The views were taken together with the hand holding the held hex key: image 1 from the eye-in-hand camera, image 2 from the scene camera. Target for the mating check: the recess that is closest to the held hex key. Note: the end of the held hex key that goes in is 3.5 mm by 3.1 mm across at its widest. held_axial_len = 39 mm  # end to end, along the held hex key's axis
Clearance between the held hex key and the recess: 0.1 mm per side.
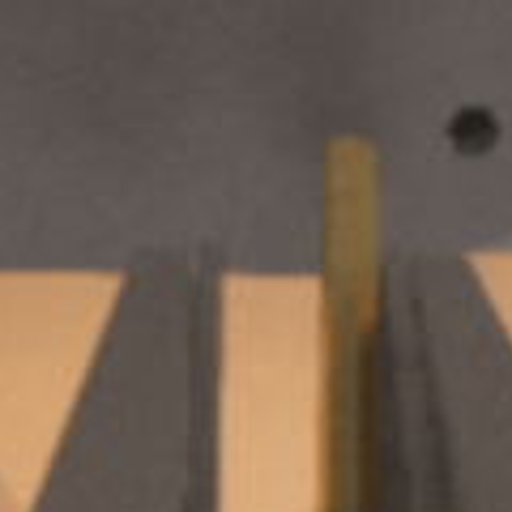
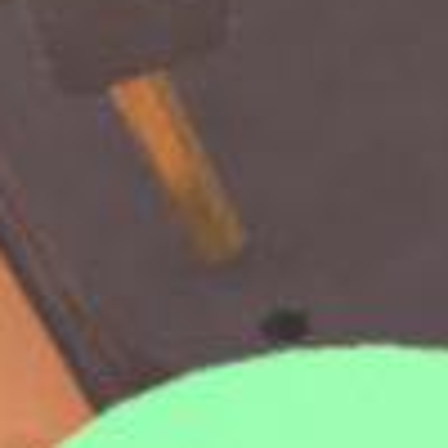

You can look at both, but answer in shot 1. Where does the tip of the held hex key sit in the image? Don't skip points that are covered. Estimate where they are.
[349, 155]
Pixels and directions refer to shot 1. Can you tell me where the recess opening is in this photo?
[473, 131]
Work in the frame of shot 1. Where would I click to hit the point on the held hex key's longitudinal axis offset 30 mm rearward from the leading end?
[347, 468]
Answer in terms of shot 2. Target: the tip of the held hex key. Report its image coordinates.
[221, 249]
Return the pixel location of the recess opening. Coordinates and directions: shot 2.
[286, 326]
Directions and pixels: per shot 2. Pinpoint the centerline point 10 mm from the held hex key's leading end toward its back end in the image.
[163, 133]
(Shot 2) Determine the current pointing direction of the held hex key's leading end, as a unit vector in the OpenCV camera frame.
[0.32, 0.73, 0.60]
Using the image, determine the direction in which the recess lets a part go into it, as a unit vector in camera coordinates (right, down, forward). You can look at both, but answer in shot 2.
[0.04, 0.81, 0.59]
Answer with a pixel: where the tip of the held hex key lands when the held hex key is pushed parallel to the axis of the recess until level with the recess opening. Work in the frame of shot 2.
[222, 264]
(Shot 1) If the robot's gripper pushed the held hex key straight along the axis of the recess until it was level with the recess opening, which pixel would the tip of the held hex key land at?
[347, 149]
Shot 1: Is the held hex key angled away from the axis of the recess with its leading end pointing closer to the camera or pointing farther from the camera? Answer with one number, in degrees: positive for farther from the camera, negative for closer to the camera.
-14.2
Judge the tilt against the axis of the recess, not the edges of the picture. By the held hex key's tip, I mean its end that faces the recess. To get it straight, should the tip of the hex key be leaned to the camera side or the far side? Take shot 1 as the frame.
Lean it 14.2° to the far side.
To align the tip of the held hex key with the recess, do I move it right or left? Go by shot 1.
right
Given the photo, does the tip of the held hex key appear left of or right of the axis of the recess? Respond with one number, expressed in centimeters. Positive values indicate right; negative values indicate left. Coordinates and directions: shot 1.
-0.8
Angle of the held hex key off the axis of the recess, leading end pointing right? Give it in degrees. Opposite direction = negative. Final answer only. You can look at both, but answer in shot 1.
8.9
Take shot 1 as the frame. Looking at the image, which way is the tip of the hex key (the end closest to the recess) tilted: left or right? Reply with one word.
right
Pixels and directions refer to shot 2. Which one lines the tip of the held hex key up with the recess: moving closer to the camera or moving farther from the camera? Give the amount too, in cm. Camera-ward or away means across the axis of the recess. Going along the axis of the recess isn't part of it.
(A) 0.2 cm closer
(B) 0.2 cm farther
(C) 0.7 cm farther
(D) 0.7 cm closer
D
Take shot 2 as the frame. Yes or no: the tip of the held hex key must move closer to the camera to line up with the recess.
yes
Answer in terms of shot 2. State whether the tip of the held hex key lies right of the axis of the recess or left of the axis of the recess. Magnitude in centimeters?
left, 0.4 cm
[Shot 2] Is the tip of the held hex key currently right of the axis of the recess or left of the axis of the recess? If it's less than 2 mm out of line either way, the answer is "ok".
left
